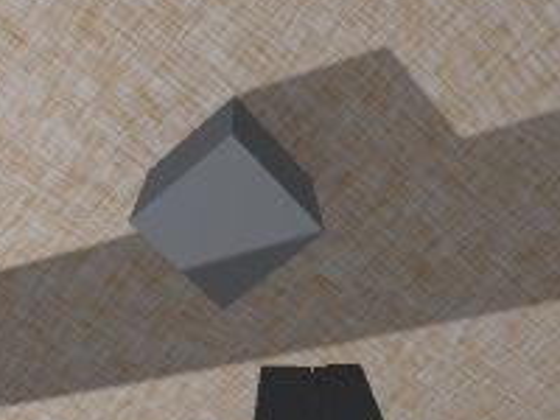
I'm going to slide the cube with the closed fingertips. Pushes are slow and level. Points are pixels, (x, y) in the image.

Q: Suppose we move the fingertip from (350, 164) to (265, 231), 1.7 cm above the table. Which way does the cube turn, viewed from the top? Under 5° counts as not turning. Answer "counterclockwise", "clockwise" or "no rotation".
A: clockwise

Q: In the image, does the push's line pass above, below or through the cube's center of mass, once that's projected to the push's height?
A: Below it

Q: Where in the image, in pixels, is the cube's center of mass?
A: (229, 198)

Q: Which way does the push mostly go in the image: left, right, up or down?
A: left
